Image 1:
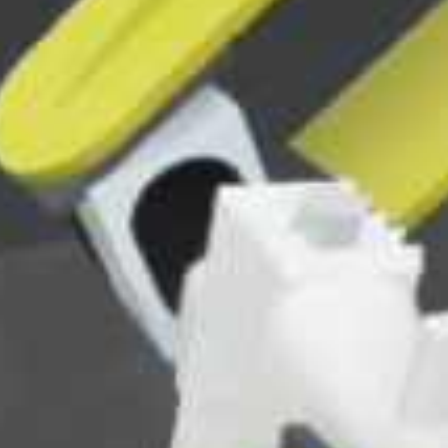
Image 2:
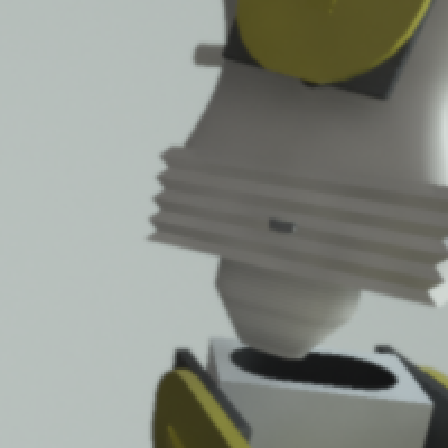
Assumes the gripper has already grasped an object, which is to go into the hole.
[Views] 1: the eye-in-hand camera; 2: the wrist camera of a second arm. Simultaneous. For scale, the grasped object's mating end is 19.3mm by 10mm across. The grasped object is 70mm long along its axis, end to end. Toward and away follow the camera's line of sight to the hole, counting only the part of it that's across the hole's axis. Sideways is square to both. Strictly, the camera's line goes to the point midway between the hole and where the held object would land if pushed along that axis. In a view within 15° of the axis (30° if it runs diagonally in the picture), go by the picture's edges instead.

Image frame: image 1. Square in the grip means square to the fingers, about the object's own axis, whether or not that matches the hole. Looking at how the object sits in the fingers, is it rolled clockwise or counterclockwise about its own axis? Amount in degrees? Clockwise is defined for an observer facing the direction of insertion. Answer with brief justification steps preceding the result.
Across its tip, its midline runs from (182, 295) to (224, 292)
Square in the fingers, that would run from (182, 294) to (224, 293)
So it's rolled about 0°
Answer: 0°

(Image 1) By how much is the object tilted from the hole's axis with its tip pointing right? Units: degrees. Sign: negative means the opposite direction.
3

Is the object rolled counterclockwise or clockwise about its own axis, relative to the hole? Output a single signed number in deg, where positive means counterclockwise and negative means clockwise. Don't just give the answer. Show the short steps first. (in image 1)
Across its tip, its midline runs from (182, 295) to (224, 292)
Matched to the hole, that would run from (183, 303) to (223, 284)
So it's rolled about 28° clockwise
Answer: -28

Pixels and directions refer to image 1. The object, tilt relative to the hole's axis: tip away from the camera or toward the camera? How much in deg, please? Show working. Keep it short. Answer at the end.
Tip at (203, 293)
20 mm back along its center line: (278, 399)
If it were straight, that would be at (295, 402)
The difference has a component of 11.7 px toward the camera
At about 7.44 px/mm, that's 11.7 / 7.44 = 1.6 mm
Its back end leans asin(1.6 / 20) = 5° that way, so its tip points away from the camera
Answer: away, 5°

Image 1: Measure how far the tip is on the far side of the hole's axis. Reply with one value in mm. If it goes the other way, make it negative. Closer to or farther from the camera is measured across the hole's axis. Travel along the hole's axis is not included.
4.7

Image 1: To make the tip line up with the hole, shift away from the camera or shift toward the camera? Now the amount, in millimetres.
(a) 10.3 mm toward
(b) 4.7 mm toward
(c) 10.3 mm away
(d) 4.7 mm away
b
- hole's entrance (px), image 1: (202, 242)
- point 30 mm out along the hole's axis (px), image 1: (350, 408)
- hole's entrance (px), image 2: (310, 367)
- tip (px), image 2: (270, 348)
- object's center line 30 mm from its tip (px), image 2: (317, 143)
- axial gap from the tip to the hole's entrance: 1.4 mm
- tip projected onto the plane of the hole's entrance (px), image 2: (268, 356)
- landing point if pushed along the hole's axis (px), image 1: (198, 287)
